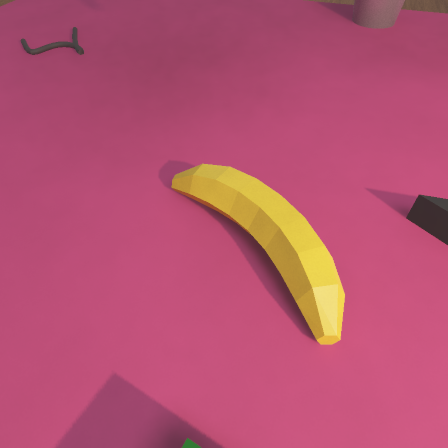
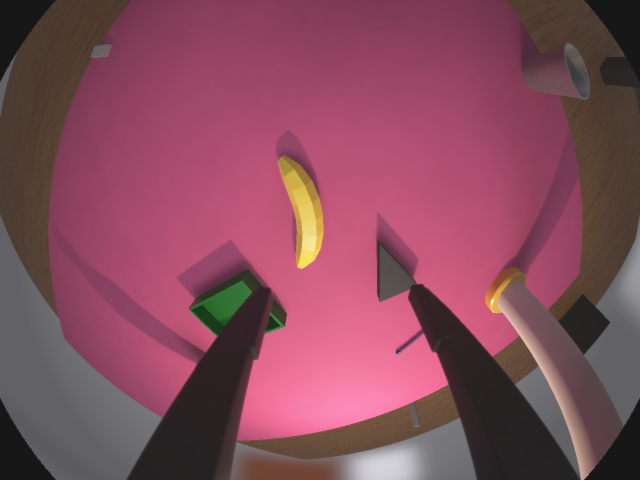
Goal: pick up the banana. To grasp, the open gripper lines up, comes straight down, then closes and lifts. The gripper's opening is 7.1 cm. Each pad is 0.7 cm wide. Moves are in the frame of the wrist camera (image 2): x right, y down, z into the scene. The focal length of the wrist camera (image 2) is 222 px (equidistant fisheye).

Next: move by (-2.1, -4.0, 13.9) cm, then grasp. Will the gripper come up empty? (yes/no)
no

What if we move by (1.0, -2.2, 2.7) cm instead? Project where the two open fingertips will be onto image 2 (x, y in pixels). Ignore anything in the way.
(296, 248) and (407, 247)

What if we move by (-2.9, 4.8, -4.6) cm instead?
(196, 418) and (366, 433)

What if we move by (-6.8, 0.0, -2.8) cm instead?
(133, 295) and (264, 311)

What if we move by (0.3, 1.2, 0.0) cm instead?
(279, 317) and (412, 312)
